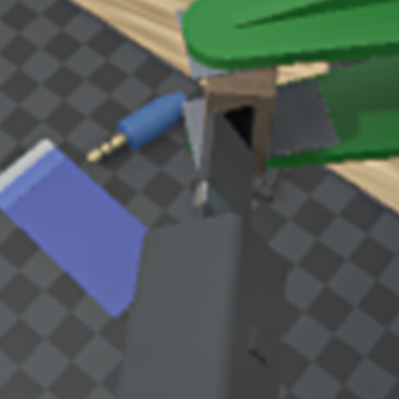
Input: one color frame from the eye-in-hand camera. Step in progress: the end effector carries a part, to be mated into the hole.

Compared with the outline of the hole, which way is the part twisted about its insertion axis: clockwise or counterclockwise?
It's twisted counterclockwise.
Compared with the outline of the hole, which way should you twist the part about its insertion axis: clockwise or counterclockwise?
Twist it clockwise.
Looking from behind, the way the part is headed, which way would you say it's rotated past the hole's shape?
Counterclockwise.
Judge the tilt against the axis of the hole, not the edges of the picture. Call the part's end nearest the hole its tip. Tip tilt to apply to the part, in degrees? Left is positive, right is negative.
+2°
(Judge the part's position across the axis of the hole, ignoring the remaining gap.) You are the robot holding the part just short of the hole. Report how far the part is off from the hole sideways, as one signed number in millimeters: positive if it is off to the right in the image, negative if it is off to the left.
-1.3 mm
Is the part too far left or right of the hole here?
left
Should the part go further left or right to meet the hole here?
right
